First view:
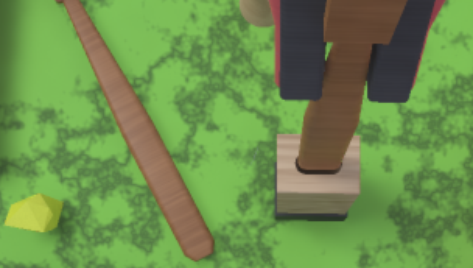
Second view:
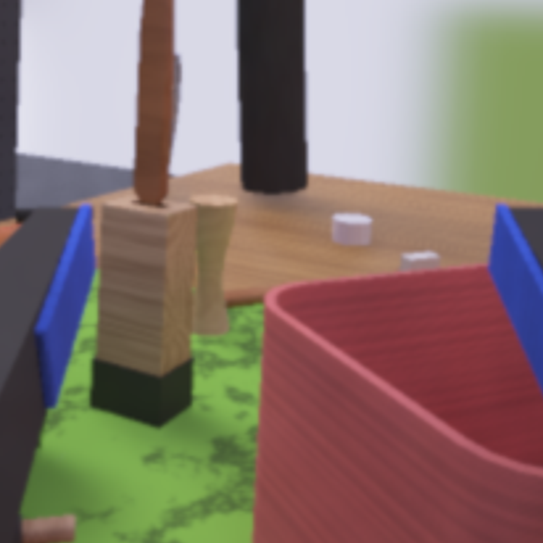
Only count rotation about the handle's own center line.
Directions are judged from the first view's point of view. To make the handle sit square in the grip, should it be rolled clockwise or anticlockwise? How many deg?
0°
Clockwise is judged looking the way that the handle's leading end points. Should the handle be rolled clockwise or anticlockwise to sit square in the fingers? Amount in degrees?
0°
